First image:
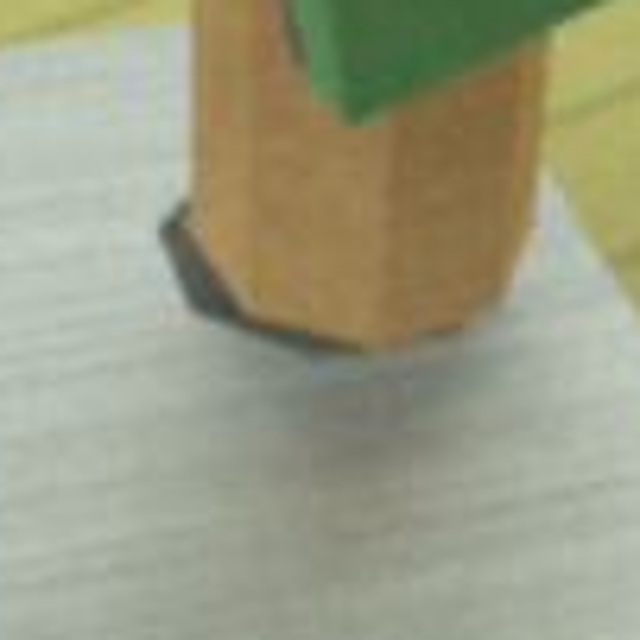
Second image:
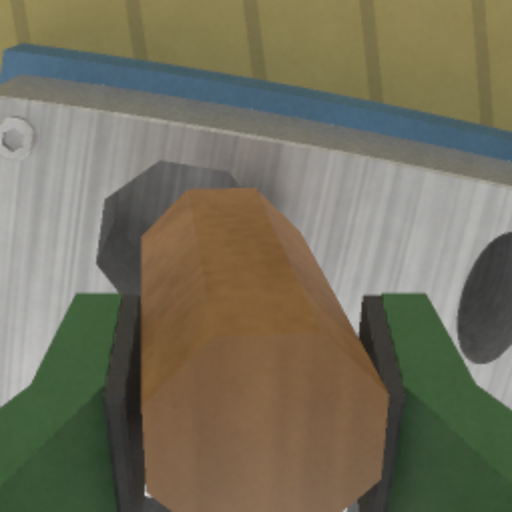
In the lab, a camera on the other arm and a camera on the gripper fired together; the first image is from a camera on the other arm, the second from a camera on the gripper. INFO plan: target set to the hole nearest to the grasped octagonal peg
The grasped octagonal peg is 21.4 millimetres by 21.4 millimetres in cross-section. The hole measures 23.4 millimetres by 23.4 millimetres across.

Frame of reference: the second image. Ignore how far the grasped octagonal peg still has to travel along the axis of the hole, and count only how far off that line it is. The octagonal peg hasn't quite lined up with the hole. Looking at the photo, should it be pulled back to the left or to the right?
It should be pulled back to the left.
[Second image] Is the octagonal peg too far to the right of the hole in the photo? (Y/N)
Y
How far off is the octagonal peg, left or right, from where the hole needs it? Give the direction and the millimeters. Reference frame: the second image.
6 mm right
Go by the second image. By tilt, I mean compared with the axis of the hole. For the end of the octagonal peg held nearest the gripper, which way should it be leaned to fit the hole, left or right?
left
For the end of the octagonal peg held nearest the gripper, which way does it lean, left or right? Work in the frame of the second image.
right
